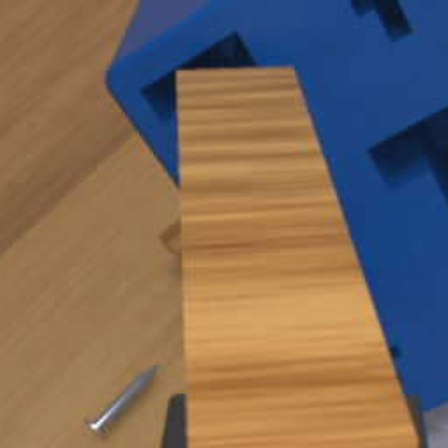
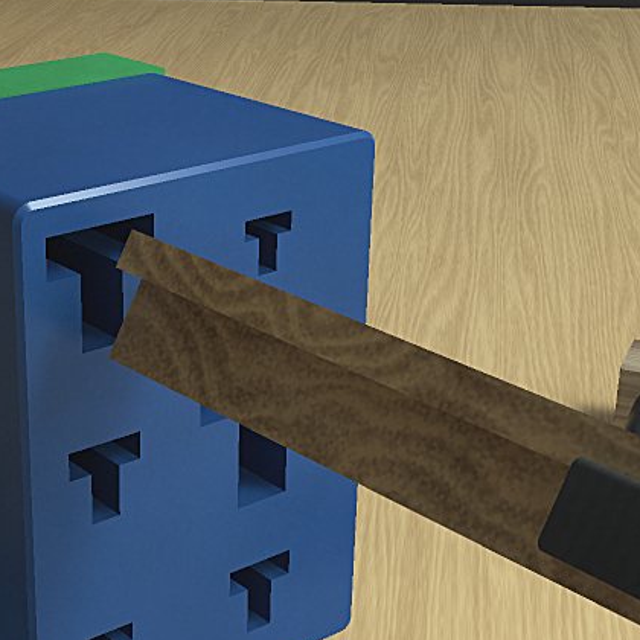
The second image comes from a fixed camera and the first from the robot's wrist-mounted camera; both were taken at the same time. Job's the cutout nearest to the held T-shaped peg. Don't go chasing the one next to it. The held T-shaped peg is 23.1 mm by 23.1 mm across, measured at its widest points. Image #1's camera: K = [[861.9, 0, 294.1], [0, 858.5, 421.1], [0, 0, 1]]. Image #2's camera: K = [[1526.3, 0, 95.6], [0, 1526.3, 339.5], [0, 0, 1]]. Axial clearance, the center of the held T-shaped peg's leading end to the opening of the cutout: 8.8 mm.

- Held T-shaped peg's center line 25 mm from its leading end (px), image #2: [244, 349]
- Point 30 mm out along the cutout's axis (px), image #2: [202, 335]
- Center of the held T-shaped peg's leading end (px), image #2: [147, 305]
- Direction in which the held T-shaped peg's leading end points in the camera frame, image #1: [-0.11, -0.65, 0.75]
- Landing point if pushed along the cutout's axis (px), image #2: [119, 292]
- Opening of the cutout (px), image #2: [102, 287]
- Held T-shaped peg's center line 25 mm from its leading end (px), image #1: [246, 177]
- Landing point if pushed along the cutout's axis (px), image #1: [239, 109]
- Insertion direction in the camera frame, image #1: [0.00, -0.66, 0.75]
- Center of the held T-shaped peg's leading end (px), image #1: [237, 125]
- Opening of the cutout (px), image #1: [219, 111]
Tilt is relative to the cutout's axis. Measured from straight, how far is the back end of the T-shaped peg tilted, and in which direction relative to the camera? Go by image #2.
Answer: 6°, away from the camera
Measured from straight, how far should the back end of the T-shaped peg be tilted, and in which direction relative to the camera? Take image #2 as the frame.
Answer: 6°, toward the camera
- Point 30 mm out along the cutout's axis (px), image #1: [209, 172]
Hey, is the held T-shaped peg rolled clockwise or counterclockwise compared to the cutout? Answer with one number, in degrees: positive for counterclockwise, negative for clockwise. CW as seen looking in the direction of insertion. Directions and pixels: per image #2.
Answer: -30
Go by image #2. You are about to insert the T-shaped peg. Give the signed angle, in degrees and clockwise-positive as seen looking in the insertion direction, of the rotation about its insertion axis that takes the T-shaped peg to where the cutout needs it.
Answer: -30°
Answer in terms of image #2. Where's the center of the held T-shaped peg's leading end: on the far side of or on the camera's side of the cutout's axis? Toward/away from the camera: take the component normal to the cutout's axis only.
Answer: Far side
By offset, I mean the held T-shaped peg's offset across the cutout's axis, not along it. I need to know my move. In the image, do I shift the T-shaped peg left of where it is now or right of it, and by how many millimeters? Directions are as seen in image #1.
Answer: Left of it, 4.2 mm
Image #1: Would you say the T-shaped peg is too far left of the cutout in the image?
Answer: No
